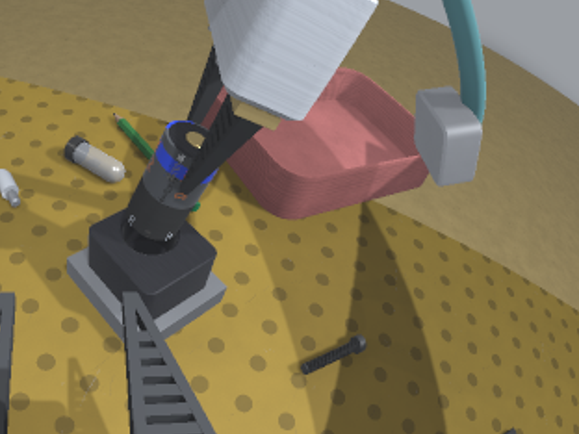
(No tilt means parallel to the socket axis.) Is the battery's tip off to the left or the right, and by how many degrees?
The left, 15°
